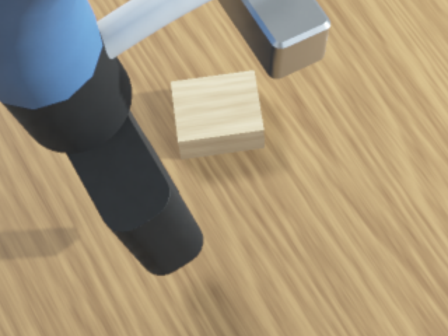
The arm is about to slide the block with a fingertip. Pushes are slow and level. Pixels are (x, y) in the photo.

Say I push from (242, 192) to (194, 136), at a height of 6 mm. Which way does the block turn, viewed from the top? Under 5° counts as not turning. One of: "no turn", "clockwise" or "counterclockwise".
clockwise
